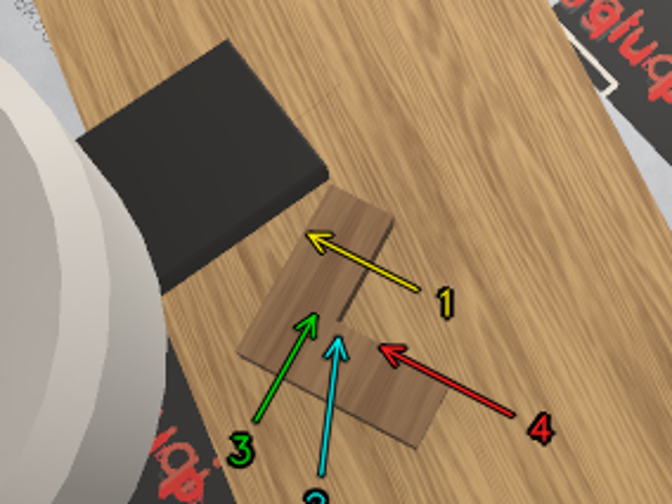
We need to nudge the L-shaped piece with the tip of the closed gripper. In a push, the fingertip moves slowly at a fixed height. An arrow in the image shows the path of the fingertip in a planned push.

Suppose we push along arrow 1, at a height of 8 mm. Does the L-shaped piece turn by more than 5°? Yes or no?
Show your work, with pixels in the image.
The push goes from (417, 290) to (309, 234).
In the image, it goes mostly left.
The center of mass is at (340, 325).
The push's line passes above the center of mass.
Pushing left, above the center of mass, turns it counterclockwise.
Answer: Yes
